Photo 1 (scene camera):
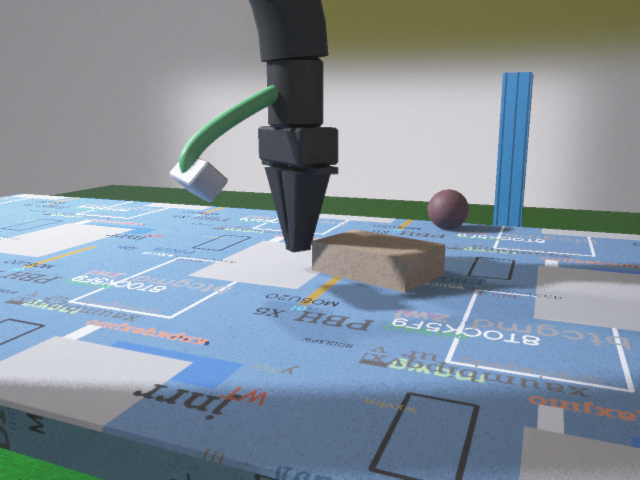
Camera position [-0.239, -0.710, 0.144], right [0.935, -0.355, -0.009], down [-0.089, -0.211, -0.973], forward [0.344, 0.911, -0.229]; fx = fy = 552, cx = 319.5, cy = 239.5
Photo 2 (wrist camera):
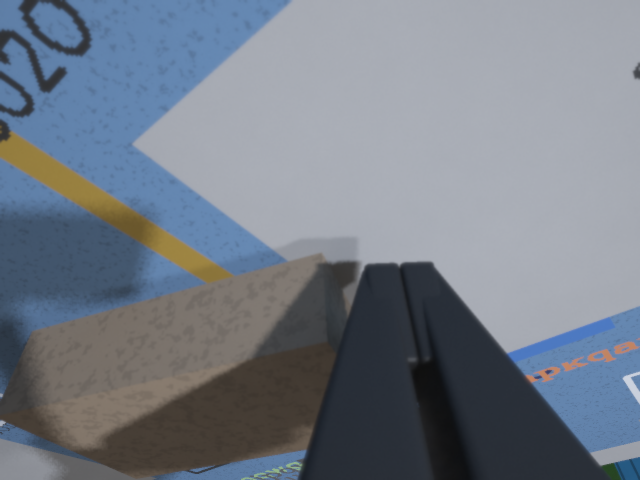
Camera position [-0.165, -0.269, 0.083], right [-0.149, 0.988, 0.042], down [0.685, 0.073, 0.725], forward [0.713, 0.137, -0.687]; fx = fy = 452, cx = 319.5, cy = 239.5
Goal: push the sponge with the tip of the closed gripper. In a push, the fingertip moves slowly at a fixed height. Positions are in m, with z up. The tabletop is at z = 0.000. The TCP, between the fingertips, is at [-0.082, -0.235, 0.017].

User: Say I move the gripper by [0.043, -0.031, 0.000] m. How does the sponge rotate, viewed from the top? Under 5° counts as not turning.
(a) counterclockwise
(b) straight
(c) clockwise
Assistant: b

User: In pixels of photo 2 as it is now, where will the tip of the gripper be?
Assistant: [257, 368]

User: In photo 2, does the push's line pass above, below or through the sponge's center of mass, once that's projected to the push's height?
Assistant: Through it

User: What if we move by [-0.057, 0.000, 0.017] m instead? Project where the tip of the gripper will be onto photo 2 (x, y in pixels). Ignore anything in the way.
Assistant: [533, 118]

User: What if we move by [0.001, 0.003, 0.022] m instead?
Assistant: [424, 374]

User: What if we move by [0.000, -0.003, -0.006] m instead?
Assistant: [379, 266]

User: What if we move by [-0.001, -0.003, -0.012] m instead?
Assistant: [377, 247]

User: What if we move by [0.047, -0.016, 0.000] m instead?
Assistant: [303, 376]

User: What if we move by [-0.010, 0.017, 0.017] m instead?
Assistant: [498, 327]
